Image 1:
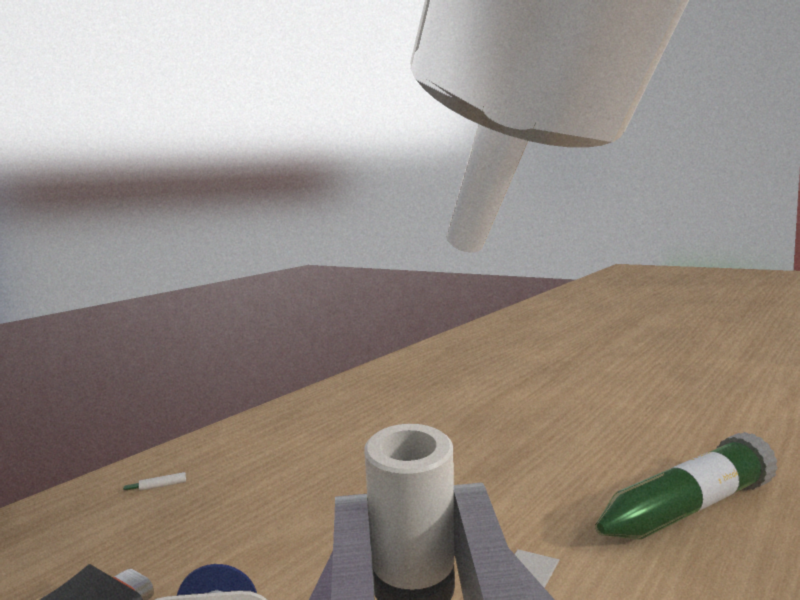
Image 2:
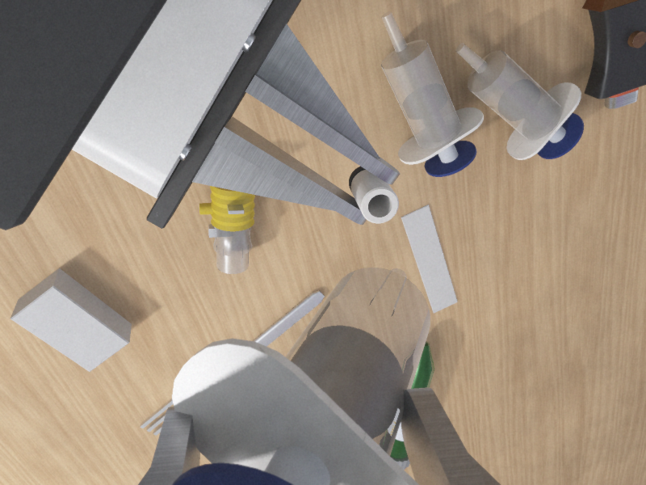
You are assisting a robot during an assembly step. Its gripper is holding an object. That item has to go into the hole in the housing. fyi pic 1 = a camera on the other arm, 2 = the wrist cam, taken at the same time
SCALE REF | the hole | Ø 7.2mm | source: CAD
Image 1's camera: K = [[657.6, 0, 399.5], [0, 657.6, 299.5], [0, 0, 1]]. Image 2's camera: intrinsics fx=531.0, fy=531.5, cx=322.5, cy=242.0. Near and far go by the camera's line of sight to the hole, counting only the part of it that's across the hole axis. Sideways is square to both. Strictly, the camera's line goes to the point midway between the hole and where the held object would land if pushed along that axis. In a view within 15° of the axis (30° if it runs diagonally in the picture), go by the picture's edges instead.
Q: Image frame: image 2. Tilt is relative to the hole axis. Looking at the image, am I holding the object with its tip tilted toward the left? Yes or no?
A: No

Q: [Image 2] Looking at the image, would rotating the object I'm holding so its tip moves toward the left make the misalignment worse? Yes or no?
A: No

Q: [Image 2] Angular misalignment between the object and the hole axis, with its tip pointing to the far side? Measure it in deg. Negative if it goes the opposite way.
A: 15

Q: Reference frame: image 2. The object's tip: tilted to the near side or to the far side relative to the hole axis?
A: far side

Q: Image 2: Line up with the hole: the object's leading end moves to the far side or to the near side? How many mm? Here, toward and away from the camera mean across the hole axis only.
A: 8 mm to the near side

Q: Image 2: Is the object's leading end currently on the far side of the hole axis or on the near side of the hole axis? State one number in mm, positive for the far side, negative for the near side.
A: 8

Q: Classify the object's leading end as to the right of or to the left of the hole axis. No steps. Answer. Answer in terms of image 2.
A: left

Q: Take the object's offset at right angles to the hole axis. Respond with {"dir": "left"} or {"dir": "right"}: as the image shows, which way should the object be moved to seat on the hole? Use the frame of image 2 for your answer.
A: {"dir": "right"}
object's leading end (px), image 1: (464, 240)
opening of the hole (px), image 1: (408, 444)
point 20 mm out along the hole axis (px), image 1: (402, 297)
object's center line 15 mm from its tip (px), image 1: (503, 130)
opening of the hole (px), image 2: (380, 206)
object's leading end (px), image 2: (397, 276)
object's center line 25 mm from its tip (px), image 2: (372, 326)
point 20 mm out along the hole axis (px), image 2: (396, 233)
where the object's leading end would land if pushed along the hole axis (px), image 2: (377, 236)
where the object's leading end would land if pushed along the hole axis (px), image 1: (465, 419)
